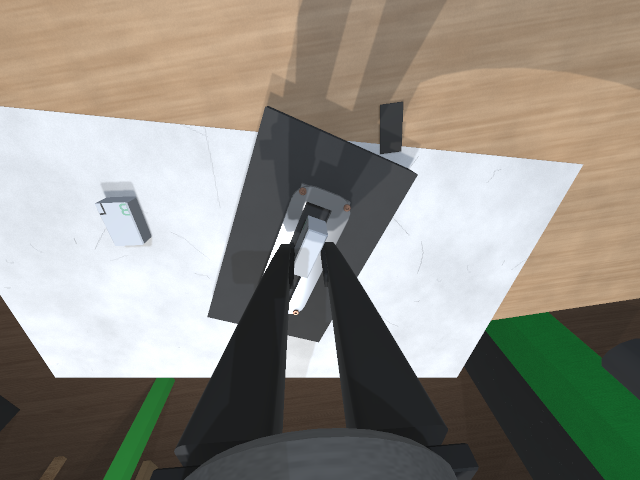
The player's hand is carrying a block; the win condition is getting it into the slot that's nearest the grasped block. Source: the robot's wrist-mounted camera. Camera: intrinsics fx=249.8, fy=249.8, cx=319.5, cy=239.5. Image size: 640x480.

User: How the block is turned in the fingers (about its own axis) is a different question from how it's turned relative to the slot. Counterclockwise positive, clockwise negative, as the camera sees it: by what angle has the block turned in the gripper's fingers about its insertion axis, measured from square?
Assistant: -23°

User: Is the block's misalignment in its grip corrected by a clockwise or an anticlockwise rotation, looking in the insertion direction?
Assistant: Anticlockwise

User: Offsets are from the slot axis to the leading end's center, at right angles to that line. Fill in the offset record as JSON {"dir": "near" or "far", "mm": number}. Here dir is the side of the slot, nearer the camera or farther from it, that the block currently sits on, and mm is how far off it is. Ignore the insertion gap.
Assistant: {"dir": "far", "mm": 2.7}

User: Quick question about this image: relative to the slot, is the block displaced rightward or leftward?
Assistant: It's displaced leftward.

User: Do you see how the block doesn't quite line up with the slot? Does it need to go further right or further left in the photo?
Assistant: It needs to go further right.

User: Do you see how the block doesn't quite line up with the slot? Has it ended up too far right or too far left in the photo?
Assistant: It's ended up too far left.
